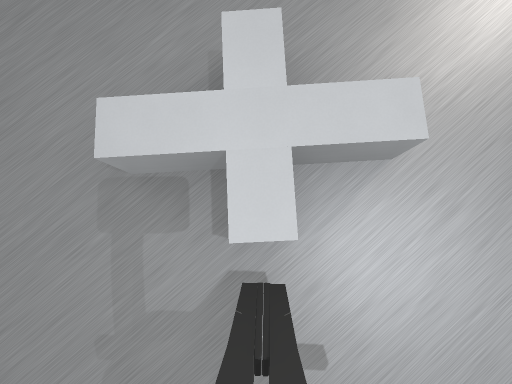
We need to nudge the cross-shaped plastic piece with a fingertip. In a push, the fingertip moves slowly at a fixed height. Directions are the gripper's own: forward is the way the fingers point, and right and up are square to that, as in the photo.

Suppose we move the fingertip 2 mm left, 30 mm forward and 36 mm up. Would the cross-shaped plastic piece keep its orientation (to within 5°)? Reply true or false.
true
